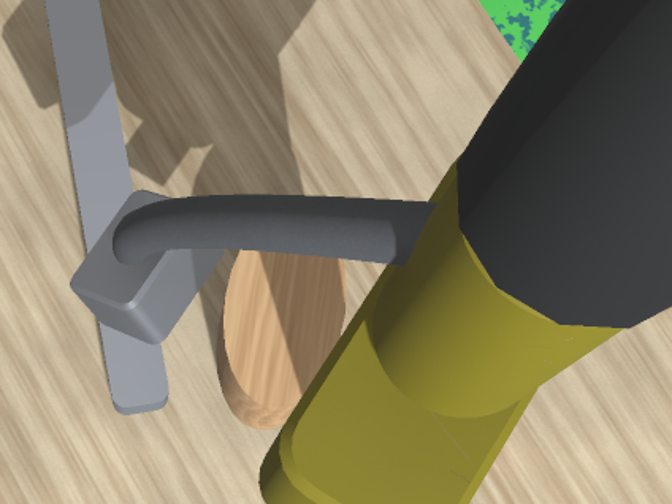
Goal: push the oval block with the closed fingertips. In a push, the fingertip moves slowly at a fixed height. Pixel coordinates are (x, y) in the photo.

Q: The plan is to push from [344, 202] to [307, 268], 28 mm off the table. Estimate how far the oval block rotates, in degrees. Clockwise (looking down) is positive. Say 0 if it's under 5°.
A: 0
